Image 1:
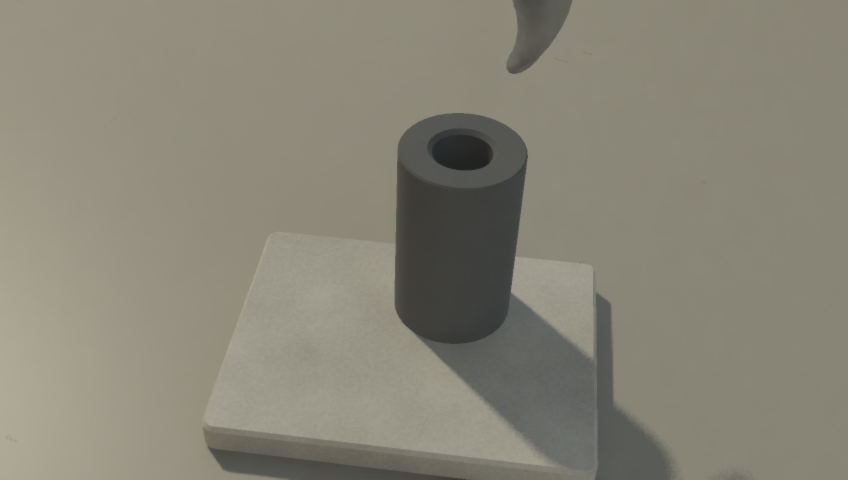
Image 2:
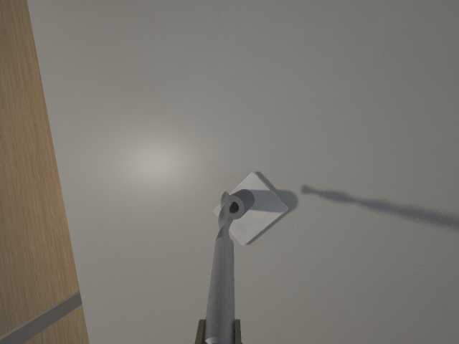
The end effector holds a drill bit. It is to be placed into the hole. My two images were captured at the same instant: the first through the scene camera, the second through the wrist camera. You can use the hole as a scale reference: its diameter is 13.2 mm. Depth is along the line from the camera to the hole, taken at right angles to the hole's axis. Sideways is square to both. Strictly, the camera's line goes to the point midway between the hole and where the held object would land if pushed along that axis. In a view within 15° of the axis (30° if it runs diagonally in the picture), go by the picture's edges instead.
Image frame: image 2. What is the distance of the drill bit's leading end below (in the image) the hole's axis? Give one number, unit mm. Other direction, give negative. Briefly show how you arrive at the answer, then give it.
Leading end at (227, 196), hole at (233, 207)
Gap along the axis ≈ 17.7 mm
Pushed straight in, it lands at (232, 193)
Its miss has a component of 12.1 px toward the top of the picture
Scale that way ≈ 0.9 px/mm
Offset = 12.1 / 0.9 = 13.4 mm
So: -13.4

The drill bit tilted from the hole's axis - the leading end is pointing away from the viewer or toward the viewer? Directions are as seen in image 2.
Away

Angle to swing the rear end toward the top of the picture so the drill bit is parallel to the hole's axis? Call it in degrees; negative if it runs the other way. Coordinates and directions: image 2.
23

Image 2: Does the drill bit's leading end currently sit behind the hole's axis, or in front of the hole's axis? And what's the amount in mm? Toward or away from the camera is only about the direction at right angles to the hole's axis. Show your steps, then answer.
Image 2: leading end at (227, 196), hole at (233, 207)
Image 1: leading end at (526, 53), hole at (462, 148)
Let g be the gap along the axis, d the offset away from image 2's camera, and s the offset downward in image 2
s ≈ -13.4 mm
In image 2 it looks -1.4 mm out along the axis: 0.42 g + 0.9 d + 0.07 s = -1.4
In image 1 it looks 20.7 mm out along the axis: 0.81 g + 0.14 d - 0.57 s = 20.7
Solving: g = 17.6 mm, d = -8.7 mm
So: In front, 8.7 mm
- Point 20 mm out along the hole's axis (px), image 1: (468, 67)
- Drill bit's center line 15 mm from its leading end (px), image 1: (537, 9)
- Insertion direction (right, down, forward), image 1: [-0.03, 0.75, 0.66]
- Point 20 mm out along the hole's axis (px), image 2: (226, 212)
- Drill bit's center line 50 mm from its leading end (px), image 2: (225, 224)
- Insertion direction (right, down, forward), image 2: [0.36, -0.07, 0.93]
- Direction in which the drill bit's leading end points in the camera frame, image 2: [0.01, -0.31, 0.95]
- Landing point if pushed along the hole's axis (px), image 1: (518, 123)
